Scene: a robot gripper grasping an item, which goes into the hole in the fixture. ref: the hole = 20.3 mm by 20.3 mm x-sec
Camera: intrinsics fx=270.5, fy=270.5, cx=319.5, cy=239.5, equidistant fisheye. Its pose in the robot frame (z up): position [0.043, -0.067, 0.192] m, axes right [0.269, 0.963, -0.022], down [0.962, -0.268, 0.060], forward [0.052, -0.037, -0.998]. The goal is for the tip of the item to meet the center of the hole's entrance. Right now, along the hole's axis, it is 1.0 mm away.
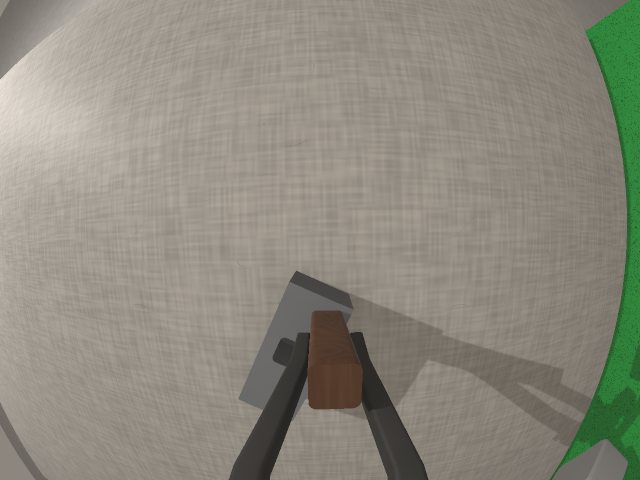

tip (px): [327, 325]
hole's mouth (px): [290, 354]
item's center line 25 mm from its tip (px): [328, 339]
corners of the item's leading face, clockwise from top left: [311, 310], [342, 310], [342, 339], [311, 339]
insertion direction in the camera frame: [0.02, -0.06, 1.00]
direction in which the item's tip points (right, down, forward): [-0.01, 0.01, 1.00]
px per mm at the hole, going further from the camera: 1.3
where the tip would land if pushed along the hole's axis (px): [327, 324]
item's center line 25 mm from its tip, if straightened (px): [327, 342]
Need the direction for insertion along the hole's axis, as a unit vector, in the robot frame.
[0.00, 0.00, -1.00]
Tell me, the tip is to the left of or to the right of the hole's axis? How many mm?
20.1 mm right
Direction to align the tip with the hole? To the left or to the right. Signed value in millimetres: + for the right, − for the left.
-20.1
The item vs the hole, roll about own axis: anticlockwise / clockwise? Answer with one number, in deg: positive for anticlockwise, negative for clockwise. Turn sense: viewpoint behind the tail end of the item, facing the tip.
25
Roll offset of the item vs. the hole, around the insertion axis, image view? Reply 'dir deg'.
ccw 25
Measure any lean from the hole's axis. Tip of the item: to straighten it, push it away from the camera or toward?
Toward
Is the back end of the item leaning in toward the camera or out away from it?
toward
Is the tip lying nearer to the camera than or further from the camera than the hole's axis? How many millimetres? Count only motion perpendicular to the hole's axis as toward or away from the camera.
25.1 mm nearer
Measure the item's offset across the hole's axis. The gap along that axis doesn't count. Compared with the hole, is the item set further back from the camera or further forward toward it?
Further forward
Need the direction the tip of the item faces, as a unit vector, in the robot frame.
[0.05, -0.05, -1.00]
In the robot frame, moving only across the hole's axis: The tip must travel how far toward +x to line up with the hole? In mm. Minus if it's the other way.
14.7
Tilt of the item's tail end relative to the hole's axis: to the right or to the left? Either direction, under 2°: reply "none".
none
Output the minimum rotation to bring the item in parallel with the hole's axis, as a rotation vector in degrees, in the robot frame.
[3, 3, 0]
